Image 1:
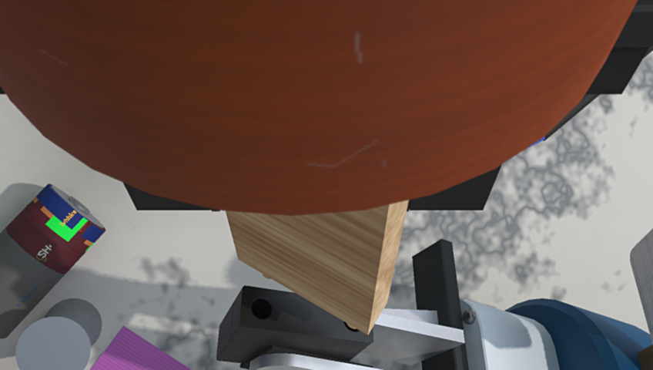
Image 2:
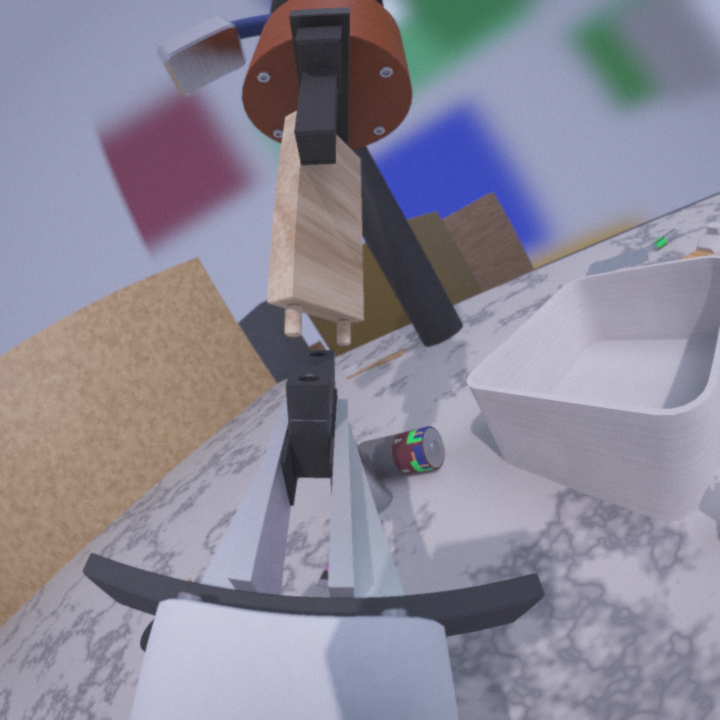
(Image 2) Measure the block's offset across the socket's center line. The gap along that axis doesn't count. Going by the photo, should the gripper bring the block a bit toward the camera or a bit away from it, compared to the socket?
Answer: A bit toward the camera, 1.3 mm.

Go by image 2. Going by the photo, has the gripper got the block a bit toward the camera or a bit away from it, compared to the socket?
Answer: A bit away from the camera, 1.3 mm.

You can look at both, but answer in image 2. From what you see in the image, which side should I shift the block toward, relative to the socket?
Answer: The left

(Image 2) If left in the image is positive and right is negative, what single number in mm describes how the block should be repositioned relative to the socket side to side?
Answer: +2.3 mm

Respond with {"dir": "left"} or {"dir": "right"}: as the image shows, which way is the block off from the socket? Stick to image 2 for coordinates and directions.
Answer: {"dir": "right"}

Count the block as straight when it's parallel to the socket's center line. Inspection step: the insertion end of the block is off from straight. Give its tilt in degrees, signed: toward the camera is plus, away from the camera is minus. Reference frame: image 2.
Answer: 20.2°
